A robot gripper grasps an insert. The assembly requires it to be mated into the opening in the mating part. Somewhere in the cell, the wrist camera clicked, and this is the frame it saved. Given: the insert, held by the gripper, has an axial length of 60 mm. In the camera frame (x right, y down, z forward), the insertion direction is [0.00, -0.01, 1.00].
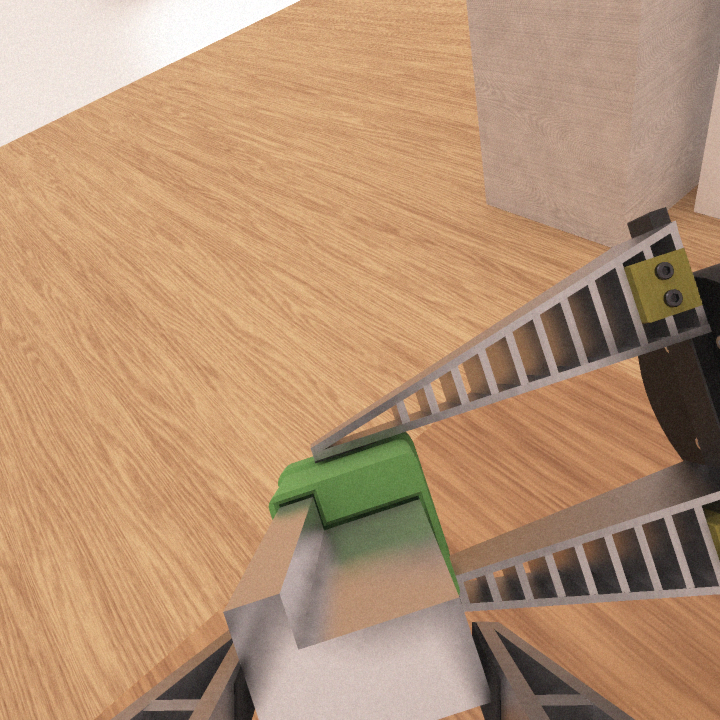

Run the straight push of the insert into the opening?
Yes. It's lined up and straight, so slide it straight in.
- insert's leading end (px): [365, 551]
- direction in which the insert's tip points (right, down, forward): [0.00, -0.01, 1.00]
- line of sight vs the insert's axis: 18°
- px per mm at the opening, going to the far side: 4.0
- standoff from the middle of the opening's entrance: 1.5 mm
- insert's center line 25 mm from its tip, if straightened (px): [365, 590]
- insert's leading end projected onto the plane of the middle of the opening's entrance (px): [365, 549]
